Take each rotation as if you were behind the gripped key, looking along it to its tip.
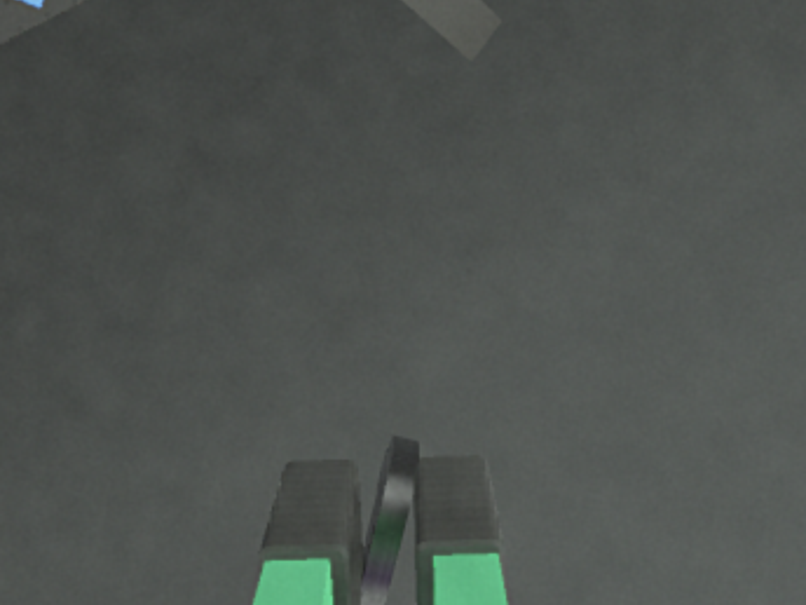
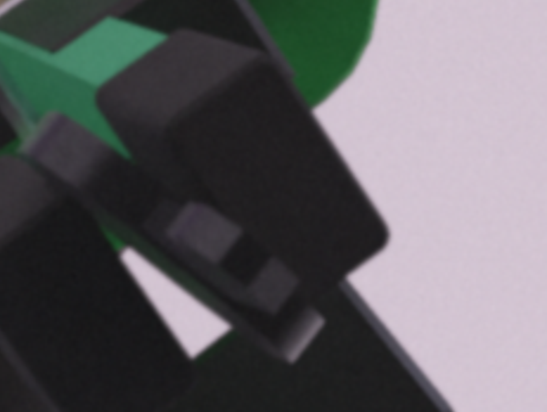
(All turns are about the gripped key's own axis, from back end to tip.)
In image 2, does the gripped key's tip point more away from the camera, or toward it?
Toward
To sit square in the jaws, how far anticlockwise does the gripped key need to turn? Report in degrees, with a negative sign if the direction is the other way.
16
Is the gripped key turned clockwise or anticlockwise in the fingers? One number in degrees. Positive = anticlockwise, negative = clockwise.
-16
